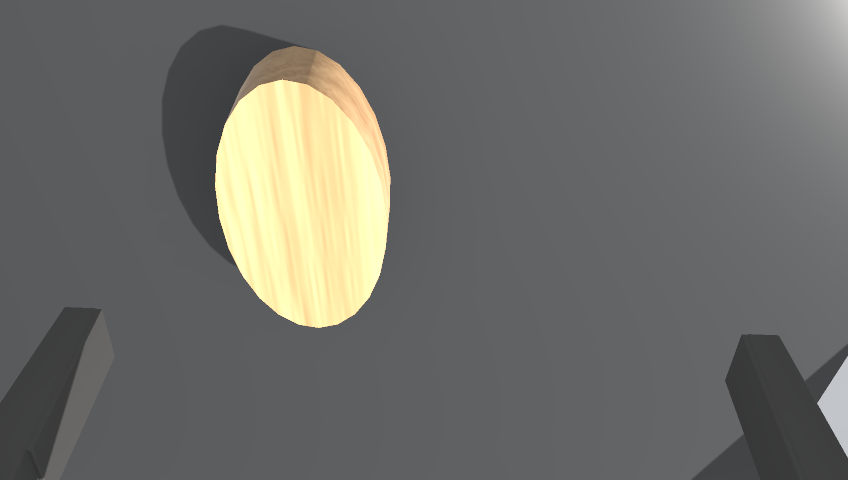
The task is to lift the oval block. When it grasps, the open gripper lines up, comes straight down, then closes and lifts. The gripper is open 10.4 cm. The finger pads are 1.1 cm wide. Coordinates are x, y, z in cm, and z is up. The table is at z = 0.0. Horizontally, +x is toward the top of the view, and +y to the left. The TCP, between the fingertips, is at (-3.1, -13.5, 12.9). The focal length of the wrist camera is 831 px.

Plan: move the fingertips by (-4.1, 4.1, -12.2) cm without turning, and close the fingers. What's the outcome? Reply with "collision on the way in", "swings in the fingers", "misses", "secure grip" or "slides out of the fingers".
secure grip

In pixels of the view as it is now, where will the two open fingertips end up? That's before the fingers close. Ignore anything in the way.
(136, 156) and (467, 169)
